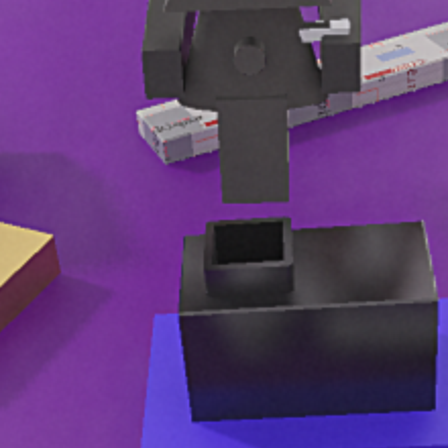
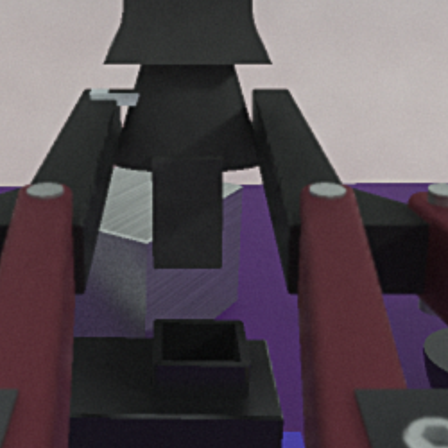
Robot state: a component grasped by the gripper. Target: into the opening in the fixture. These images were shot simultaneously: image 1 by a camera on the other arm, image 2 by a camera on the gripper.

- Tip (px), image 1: (256, 187)
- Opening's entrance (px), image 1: (248, 242)
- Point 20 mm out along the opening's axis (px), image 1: (241, 160)
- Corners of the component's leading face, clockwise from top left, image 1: (226, 172), (287, 170), (287, 202), (224, 204)
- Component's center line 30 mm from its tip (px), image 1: (250, 46)
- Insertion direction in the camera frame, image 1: [0.09, 0.77, 0.64]
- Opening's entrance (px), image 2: (200, 341)
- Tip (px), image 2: (187, 255)
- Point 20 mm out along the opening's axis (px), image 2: (203, 248)
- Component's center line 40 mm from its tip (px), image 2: (187, 58)
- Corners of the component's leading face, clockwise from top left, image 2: (156, 241), (217, 241), (220, 269), (154, 269)
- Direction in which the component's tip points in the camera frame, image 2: [0.00, 0.96, 0.29]
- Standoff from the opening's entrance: 16.4 mm
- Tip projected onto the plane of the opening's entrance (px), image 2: (185, 329)
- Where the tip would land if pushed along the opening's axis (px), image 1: (261, 254)

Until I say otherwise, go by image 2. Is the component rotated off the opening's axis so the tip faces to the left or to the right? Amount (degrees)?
Right, 2°

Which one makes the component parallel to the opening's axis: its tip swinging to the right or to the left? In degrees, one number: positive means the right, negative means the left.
-2

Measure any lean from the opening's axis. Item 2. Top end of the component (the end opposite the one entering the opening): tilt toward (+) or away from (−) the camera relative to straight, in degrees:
2°

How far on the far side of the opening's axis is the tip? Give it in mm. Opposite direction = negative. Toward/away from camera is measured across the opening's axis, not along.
4.5

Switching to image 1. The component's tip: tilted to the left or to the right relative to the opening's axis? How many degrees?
Left, 2°
